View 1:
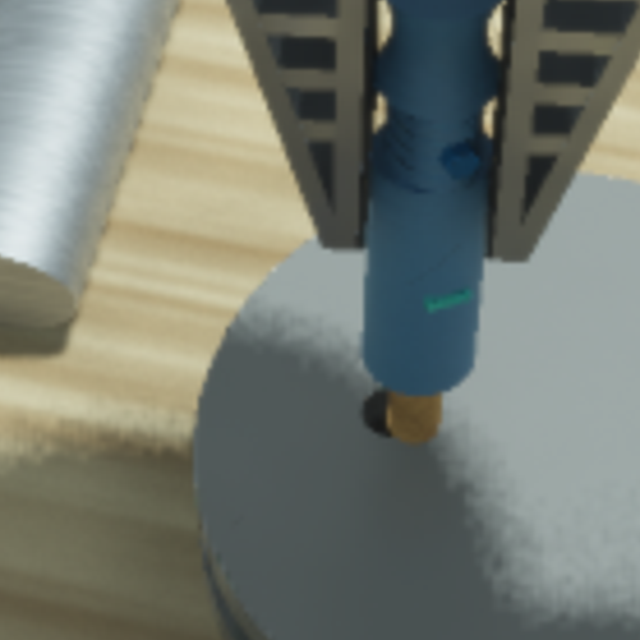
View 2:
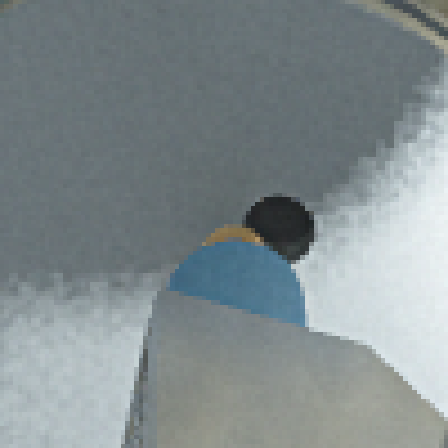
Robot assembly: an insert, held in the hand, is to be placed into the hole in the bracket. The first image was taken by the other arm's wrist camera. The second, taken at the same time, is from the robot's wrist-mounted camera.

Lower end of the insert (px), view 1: (413, 424)
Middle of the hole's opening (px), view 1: (392, 411)
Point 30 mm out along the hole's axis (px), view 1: (393, 239)
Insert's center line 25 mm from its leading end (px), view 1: (424, 265)
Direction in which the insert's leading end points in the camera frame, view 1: [0.01, 0.66, 0.75]
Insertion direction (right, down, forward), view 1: [0.05, 0.59, 0.80]
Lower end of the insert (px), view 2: (233, 254)
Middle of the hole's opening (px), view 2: (278, 231)
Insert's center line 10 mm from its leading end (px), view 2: (234, 298)
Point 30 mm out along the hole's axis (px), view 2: (259, 356)
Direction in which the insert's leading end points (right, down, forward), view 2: [0.00, -0.49, 0.87]
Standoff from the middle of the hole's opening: 0.0025 m
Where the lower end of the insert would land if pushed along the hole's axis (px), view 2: (235, 245)
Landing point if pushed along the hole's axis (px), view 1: (413, 437)

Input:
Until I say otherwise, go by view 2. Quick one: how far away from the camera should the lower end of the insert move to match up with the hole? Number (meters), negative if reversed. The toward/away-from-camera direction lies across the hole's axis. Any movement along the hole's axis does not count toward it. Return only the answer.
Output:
-0.0021

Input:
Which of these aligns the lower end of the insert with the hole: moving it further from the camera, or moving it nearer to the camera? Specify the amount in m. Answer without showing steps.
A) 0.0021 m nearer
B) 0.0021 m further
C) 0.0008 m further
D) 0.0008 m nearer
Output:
A

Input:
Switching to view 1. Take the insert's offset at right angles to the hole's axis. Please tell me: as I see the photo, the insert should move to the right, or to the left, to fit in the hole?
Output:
To the left

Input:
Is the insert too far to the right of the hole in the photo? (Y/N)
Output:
Y
